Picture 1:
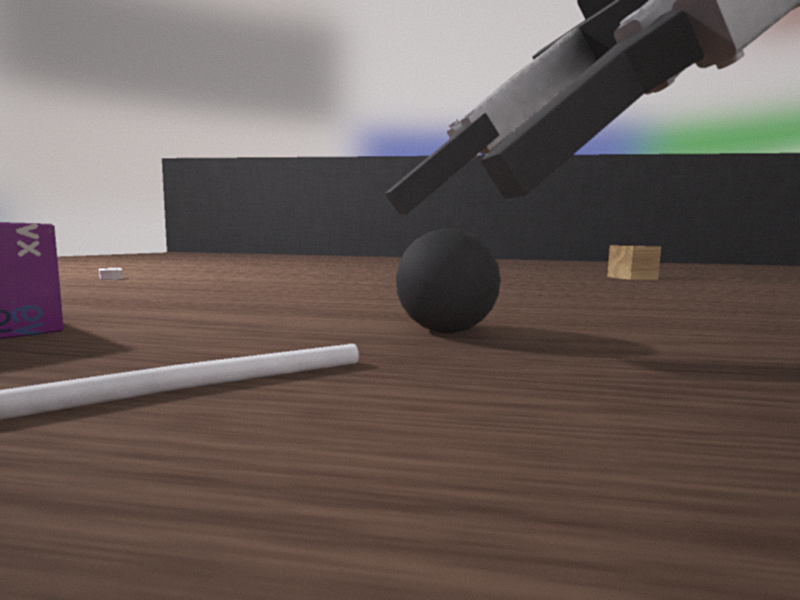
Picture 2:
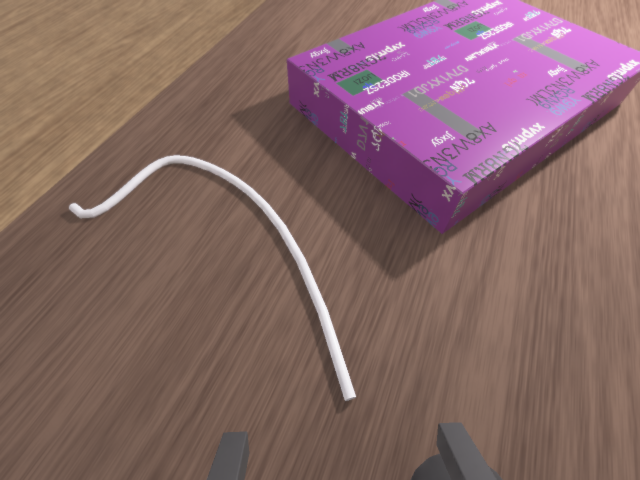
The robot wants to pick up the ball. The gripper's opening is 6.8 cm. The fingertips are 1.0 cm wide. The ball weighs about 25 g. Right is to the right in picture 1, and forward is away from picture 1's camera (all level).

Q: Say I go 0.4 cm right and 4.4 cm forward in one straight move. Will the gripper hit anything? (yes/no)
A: no
